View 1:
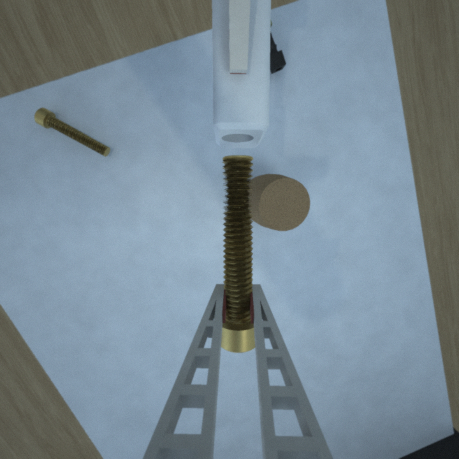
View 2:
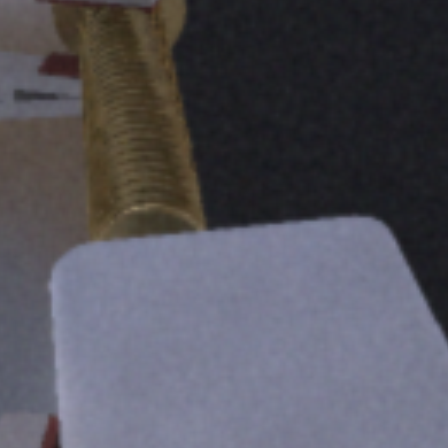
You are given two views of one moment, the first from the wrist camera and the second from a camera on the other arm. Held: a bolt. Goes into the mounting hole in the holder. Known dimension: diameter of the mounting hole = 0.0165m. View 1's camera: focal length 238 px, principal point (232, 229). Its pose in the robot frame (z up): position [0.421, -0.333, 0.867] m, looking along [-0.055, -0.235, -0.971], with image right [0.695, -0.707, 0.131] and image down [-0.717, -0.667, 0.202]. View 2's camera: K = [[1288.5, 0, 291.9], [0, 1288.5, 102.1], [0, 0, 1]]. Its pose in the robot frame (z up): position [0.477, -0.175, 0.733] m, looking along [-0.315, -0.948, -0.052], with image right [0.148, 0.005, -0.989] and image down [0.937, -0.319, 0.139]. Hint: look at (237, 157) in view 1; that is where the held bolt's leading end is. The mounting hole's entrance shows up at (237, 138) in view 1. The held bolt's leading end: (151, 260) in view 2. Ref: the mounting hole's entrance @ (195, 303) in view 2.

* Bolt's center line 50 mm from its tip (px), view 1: (238, 255)
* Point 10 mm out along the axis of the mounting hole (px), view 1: (237, 158)
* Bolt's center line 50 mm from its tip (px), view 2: (130, 92)
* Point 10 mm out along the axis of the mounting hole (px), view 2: (184, 258)
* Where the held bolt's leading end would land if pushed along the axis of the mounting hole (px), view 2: (160, 306)
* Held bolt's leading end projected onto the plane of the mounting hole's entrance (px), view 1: (237, 136)
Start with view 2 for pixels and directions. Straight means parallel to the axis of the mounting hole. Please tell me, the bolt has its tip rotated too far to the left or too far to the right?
Too far to the left.
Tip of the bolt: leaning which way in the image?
Left
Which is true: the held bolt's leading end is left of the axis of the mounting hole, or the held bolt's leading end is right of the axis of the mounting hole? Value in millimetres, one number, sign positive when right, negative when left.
-4.2
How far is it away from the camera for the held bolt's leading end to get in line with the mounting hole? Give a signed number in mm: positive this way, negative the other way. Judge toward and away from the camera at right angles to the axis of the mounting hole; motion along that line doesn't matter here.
+0.7
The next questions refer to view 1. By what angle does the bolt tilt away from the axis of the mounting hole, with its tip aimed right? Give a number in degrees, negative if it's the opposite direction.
0
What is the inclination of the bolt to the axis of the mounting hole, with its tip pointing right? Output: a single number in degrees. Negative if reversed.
0
